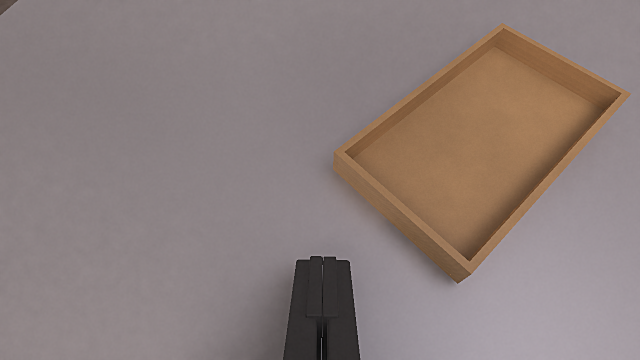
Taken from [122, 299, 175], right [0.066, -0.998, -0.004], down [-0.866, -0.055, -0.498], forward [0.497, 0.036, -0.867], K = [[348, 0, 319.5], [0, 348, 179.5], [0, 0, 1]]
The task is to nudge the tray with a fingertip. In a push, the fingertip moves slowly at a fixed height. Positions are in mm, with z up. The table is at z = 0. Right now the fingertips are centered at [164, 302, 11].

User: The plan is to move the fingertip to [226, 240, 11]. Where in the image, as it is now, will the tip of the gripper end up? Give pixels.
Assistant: [441, 170]

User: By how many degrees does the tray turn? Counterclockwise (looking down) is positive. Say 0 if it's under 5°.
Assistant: 0
